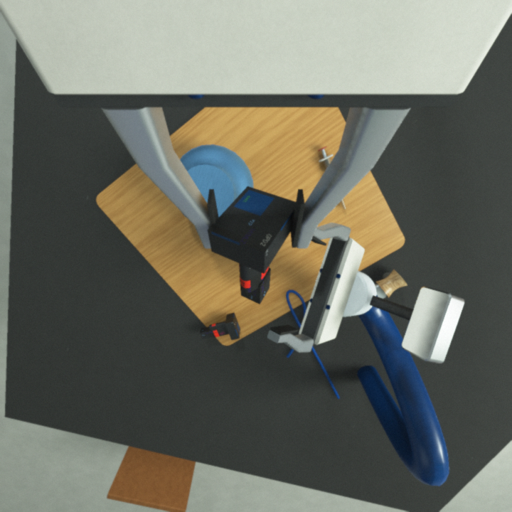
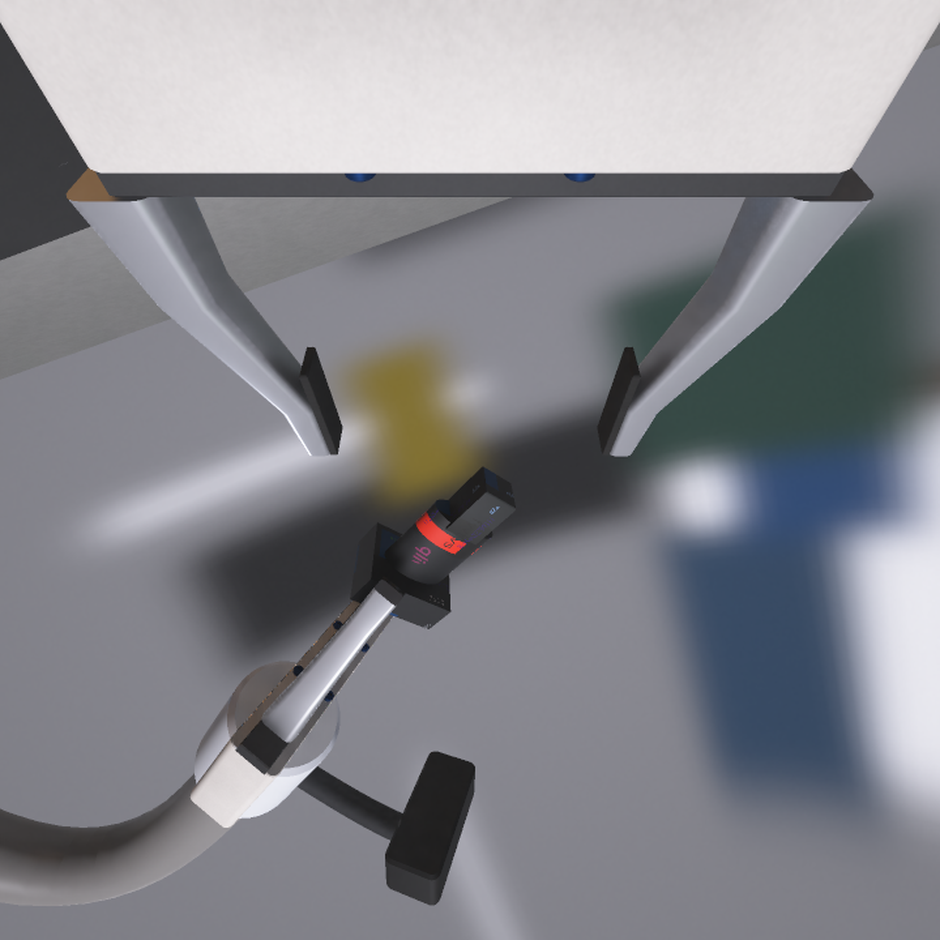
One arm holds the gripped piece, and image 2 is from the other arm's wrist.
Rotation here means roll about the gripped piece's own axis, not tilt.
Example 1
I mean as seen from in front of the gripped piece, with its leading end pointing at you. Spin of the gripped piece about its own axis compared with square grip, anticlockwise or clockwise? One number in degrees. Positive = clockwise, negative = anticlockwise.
-28

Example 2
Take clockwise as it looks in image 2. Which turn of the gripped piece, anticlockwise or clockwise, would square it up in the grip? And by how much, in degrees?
Clockwise, 28°

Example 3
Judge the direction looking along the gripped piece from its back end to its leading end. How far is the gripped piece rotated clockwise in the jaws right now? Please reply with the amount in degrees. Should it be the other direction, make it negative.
28

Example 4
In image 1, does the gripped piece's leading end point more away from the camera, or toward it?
Away
